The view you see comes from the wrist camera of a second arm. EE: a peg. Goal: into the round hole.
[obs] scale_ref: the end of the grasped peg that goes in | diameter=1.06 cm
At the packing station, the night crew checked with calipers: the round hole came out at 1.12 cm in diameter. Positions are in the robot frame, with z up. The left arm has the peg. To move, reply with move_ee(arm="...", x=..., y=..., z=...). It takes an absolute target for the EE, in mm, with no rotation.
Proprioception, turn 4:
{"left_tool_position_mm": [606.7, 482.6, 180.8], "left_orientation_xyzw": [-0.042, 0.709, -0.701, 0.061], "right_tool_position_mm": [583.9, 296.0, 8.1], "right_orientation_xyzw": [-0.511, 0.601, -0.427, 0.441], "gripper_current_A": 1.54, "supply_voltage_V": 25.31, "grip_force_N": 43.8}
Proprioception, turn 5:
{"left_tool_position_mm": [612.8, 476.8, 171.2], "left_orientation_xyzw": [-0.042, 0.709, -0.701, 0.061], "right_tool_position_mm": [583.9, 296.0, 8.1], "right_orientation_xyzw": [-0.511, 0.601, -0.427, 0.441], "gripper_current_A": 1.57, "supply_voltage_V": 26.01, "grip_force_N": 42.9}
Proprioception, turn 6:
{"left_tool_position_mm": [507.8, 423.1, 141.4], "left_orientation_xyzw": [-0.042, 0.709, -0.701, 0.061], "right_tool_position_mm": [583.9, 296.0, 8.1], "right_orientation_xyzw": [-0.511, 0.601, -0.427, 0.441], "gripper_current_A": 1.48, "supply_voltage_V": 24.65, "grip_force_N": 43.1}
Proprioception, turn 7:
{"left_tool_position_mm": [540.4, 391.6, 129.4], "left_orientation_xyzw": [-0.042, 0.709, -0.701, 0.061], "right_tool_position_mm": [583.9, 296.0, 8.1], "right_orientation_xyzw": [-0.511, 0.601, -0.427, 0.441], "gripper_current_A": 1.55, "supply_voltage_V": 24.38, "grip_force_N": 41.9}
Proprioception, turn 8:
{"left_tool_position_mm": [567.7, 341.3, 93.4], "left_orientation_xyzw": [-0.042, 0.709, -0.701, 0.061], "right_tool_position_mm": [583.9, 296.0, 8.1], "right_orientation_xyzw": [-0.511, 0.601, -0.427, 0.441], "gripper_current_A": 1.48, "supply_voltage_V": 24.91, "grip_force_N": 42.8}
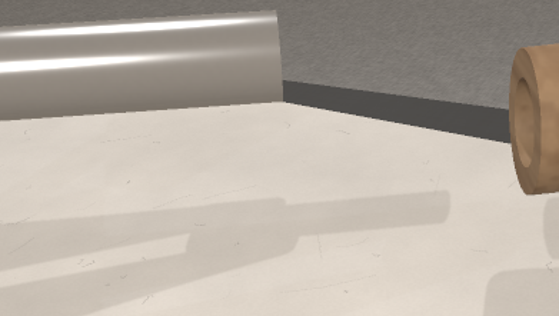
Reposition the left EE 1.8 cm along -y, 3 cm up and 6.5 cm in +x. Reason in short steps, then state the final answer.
Now at [567.7, 341.3, 93.4]
Move by [65.0, -18.0, 30.0]
x: 567.7 + 65.0 = 632.7
y: 341.3 - 18.0 = 323.3
z: 93.4 + 30.0 = 123.4
Final answer: move_ee(arm="left", x=632.7, y=323.3, z=123.4)
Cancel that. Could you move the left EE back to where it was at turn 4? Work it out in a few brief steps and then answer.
Now at [567.7, 341.3, 93.4]
Move by [39.0, 141.3, 87.4]
x: 567.7 + 39.0 = 606.7
y: 341.3 + 141.3 = 482.6
z: 93.4 + 87.4 = 180.8
Final answer: move_ee(arm="left", x=606.7, y=482.6, z=180.8)
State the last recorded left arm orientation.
[-0.042, 0.709, -0.701, 0.061]
